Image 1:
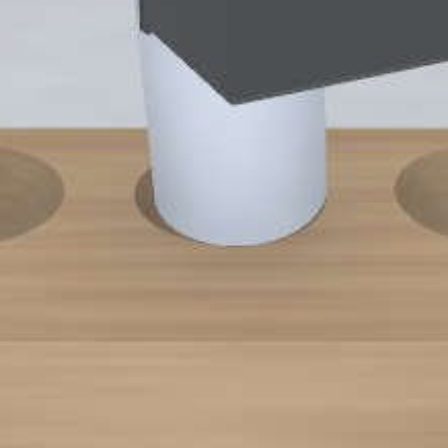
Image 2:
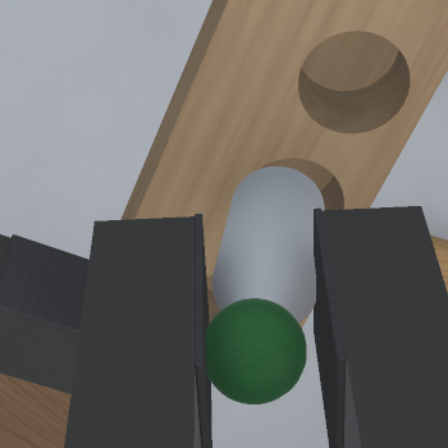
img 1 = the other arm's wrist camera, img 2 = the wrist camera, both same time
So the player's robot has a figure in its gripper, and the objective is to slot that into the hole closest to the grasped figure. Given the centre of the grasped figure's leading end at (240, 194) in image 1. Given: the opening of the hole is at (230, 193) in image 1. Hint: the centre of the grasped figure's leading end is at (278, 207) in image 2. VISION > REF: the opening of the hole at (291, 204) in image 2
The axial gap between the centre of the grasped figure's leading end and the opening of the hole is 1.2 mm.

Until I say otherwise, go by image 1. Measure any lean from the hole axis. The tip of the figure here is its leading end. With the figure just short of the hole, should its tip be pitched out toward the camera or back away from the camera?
Out toward the camera
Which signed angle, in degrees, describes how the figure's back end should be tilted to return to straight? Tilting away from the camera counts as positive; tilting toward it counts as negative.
+8°
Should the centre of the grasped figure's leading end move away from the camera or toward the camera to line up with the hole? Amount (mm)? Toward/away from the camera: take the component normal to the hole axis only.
Away, 2 mm
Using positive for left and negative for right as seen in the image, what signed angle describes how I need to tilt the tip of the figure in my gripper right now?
4°
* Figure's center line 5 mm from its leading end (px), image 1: (237, 149)
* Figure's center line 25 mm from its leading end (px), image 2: (265, 281)
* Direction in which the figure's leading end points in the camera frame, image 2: [0.09, -0.47, 0.88]
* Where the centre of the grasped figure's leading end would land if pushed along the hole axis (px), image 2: (278, 204)
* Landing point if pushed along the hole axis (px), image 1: (240, 205)
